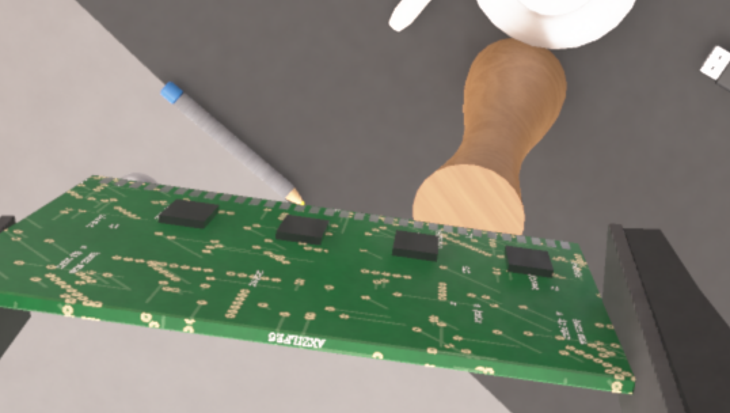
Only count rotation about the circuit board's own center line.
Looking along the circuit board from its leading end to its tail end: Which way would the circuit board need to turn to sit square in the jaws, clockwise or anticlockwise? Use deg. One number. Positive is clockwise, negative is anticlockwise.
+7
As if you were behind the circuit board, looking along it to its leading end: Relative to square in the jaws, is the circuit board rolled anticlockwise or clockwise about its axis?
clockwise
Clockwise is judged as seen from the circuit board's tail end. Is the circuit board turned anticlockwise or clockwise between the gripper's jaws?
clockwise
